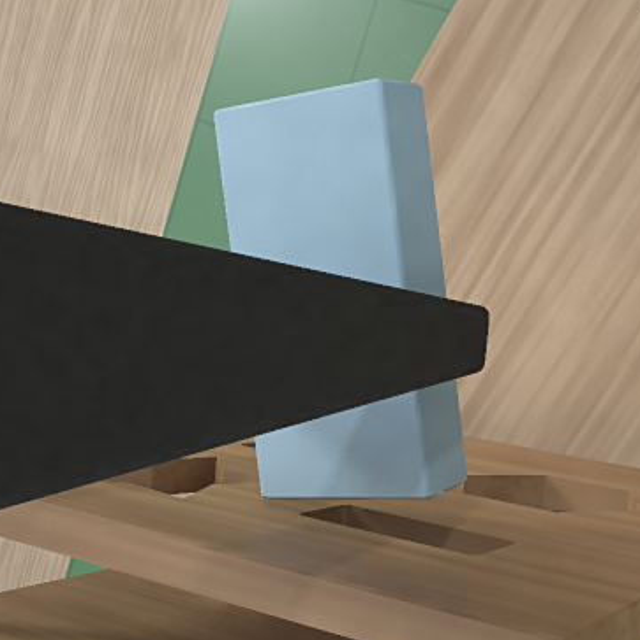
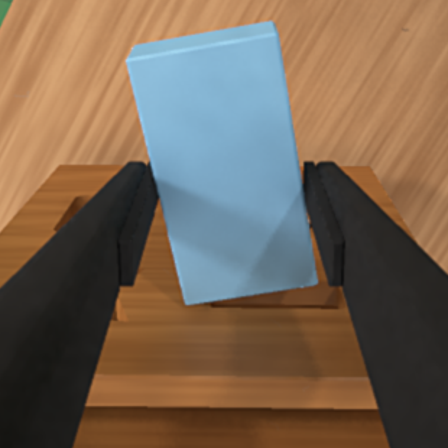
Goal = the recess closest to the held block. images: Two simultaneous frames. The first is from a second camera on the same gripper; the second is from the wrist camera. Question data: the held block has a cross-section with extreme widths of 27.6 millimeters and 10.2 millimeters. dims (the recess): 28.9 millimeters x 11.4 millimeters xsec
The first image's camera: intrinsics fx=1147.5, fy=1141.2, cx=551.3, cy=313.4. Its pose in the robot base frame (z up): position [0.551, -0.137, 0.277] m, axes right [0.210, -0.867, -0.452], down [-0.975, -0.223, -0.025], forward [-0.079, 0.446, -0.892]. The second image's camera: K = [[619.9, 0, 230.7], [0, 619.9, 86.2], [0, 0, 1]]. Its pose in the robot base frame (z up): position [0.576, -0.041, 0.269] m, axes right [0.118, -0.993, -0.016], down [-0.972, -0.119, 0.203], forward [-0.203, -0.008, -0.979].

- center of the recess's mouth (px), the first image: [405, 528]
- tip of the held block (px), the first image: [364, 491]
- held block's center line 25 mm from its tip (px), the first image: [342, 309]
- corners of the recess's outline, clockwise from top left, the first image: [295, 514], [346, 504], [518, 542], [475, 556]
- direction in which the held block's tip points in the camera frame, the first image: [0.11, 0.99, 0.06]
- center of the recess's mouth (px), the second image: [275, 293]
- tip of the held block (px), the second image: [250, 281]
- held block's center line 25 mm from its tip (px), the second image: [229, 176]
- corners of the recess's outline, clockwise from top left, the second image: [210, 280], [338, 281], [346, 309], [208, 307]
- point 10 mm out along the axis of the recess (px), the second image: [276, 251]
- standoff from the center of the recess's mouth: 4.5 mm
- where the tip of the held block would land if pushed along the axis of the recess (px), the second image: [250, 300]
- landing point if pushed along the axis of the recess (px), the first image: [360, 523]

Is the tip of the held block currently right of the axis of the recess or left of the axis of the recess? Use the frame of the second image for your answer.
left

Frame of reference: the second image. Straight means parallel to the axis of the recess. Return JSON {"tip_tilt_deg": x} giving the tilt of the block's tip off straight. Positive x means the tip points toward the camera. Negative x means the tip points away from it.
{"tip_tilt_deg": -8}

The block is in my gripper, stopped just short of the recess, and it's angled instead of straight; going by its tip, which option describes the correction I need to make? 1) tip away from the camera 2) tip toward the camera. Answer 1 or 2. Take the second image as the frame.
2

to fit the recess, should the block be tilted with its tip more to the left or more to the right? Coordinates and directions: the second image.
left

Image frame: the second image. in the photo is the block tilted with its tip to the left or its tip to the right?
right

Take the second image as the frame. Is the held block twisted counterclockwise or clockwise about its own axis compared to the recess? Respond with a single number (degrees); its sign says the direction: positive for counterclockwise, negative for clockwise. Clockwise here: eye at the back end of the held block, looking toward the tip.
1

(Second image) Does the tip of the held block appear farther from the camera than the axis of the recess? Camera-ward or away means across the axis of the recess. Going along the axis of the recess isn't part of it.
no

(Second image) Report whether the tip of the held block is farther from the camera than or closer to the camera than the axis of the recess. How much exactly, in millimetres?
3.0 mm closer

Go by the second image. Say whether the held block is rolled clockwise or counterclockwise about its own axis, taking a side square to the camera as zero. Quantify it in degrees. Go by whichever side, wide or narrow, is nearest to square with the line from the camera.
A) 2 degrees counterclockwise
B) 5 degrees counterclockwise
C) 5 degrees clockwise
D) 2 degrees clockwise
C

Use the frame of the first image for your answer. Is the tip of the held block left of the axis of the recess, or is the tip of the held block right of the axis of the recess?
left

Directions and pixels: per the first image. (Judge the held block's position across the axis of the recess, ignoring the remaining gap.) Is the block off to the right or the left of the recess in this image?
The left
